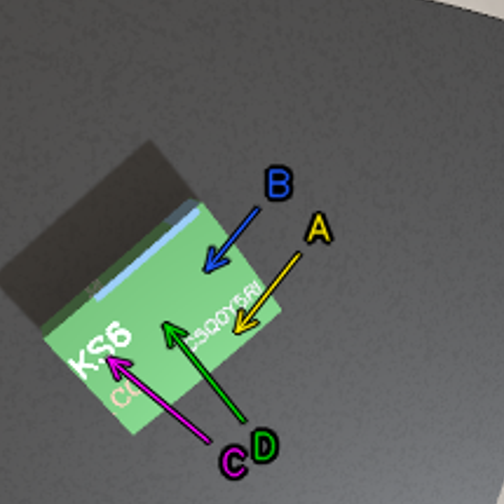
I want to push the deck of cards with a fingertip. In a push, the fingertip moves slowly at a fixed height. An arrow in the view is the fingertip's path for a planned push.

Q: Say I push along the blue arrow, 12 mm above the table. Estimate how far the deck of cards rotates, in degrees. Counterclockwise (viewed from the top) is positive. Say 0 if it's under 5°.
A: 0
